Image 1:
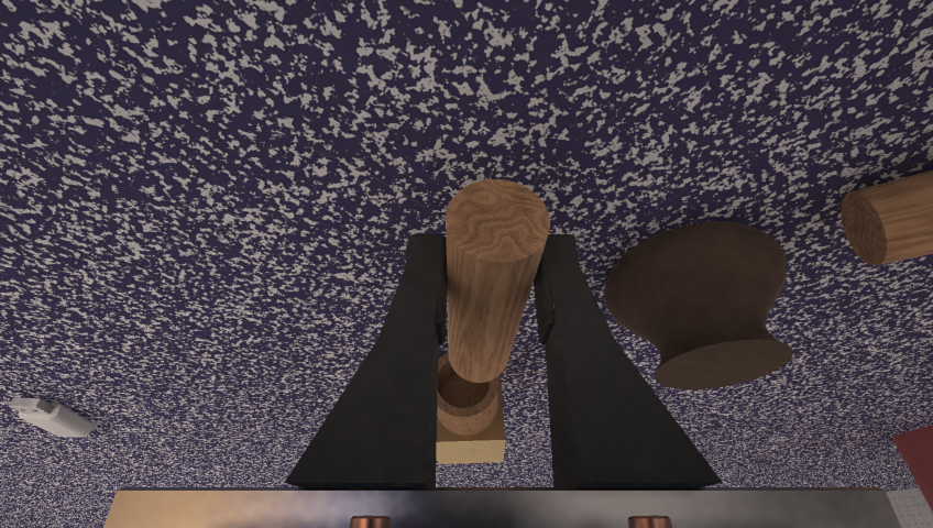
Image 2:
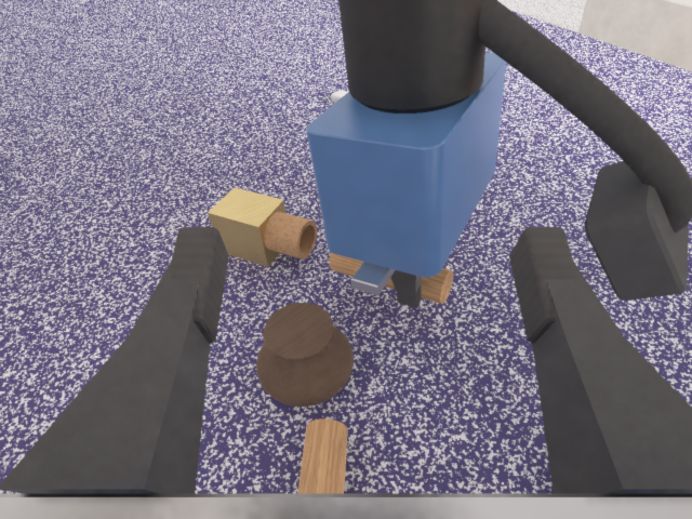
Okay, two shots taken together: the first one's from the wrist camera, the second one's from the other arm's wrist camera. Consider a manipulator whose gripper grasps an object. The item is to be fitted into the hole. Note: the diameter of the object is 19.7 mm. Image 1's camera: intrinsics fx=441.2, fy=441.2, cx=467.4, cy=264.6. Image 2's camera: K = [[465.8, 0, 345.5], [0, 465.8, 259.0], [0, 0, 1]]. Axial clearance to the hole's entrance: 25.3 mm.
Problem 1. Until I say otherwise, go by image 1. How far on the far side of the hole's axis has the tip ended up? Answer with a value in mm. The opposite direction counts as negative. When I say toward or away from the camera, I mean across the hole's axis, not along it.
-0.7
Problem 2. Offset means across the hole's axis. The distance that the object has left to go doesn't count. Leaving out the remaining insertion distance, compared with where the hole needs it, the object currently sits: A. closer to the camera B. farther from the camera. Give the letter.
A
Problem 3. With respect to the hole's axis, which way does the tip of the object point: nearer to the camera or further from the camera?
Further
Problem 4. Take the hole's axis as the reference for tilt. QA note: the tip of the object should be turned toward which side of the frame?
Right
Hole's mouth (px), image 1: x=463, y=381
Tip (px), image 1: x=478, y=352
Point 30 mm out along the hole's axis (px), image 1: x=458, y=346
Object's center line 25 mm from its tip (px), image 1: x=483, y=320
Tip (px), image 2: x=337, y=255
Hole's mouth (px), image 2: x=307, y=239
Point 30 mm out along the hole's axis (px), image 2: x=348, y=251
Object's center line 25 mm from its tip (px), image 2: x=373, y=265
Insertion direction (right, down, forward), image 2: [-0.90, -0.26, 0.35]
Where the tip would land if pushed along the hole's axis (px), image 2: x=302, y=245
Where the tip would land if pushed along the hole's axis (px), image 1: x=480, y=381
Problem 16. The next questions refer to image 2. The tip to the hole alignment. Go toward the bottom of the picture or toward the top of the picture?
Up
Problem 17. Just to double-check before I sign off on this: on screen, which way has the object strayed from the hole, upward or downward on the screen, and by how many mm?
Downward, 4.4 mm
